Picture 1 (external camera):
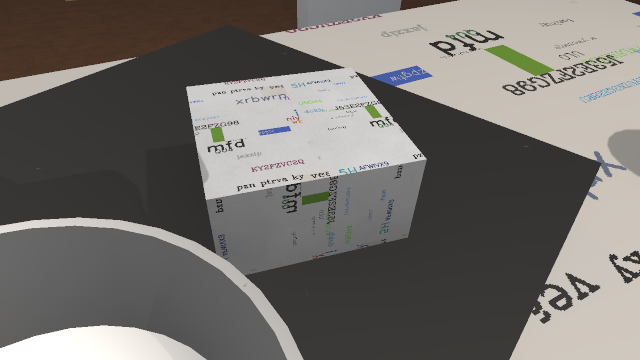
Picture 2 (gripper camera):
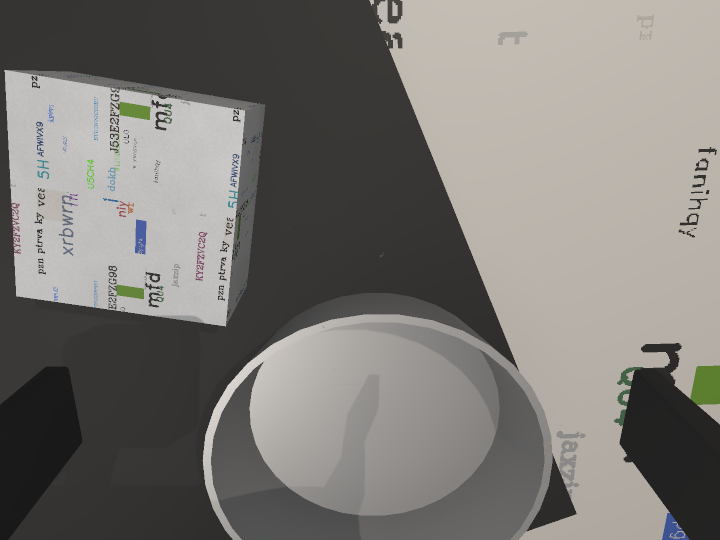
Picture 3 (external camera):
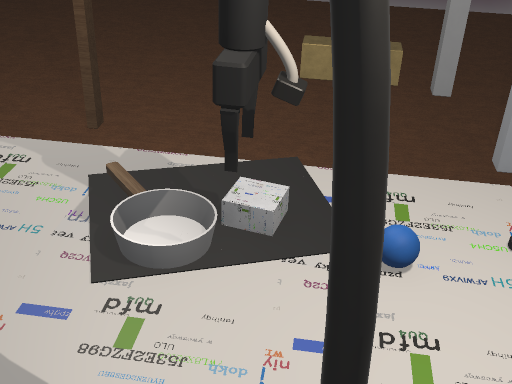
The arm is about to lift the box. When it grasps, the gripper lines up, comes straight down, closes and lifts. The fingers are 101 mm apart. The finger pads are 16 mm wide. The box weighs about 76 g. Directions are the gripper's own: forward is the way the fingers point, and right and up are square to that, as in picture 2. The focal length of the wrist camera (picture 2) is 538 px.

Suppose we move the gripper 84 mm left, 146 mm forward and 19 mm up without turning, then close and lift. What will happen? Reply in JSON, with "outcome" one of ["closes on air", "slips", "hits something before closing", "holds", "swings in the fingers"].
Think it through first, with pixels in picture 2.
Open fingertips: (36, 169) and (275, 171)
Their height above the table: 9 mm
Way in: clear.
The fingers overlap it by 35 mm from their tips.
Width at the pads: 83 mm
Once gripped, the pads press on it about 10° from head-on.
Weight: about 76 g
Center of mass: (146, 196), 9 mm horizontally from the middle of where it's gripped
The pads can hold that.
Answer: {"outcome": "holds"}

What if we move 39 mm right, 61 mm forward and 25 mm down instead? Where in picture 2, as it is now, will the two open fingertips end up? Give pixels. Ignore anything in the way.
(316, 363) and (645, 365)

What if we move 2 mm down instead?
(78, 417) and (624, 419)

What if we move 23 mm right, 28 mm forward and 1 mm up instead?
(234, 333) and (669, 335)

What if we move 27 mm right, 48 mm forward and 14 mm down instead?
(267, 350) and (631, 352)
